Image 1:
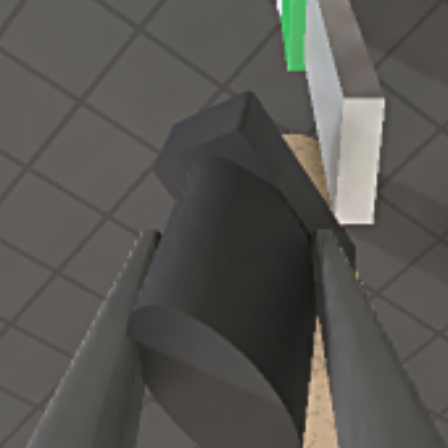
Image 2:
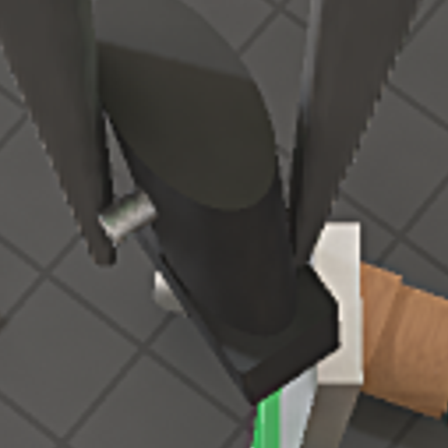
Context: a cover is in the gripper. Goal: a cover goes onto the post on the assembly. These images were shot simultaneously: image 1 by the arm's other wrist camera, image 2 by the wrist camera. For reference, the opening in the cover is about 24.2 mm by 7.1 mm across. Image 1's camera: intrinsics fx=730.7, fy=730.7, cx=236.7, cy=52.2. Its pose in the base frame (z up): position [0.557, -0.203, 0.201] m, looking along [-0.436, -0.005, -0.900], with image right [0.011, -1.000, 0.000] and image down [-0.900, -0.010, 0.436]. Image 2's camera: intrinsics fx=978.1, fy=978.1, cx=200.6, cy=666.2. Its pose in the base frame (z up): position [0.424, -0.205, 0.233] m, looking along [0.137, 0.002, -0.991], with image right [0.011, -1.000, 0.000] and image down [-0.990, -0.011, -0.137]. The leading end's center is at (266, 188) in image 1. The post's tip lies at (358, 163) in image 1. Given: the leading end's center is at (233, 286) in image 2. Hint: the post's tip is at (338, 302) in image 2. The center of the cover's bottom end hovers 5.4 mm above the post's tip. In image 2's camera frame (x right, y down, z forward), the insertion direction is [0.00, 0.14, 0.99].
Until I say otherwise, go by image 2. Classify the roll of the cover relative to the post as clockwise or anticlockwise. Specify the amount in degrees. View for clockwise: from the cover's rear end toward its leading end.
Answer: Anticlockwise, 32 degrees
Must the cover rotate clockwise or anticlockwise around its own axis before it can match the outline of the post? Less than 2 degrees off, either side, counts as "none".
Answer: Clockwise
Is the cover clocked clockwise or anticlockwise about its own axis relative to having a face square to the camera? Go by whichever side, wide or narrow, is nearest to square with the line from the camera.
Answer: Anticlockwise
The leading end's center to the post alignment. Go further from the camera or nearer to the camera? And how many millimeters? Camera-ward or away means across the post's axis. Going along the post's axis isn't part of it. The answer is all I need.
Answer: Further, 3 mm
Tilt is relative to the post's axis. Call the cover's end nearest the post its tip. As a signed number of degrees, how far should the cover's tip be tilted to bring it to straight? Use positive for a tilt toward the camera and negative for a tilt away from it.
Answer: +3°
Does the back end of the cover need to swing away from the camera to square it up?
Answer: Yes
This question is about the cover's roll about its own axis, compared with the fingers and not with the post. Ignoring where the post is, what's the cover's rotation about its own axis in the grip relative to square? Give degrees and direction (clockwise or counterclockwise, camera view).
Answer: 32° counterclockwise
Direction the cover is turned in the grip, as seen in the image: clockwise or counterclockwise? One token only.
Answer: counterclockwise
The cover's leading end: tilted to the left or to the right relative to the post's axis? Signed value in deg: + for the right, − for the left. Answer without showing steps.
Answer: 10
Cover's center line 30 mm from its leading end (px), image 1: (228, 350)
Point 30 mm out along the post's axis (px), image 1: (396, 309)
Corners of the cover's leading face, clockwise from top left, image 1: (170, 125), (251, 87), (358, 249), (278, 276)
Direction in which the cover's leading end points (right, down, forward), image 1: [0.18, -0.44, 0.88]
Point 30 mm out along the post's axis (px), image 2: (377, 159)
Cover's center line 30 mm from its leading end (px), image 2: (191, 138)
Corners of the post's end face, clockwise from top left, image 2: (314, 223), (358, 223), (362, 383), (317, 383)
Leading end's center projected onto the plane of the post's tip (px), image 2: (232, 306)
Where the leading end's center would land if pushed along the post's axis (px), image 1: (264, 167)
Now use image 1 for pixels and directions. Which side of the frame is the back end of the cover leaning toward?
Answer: Left
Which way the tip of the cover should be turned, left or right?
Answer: It should be turned to the left.
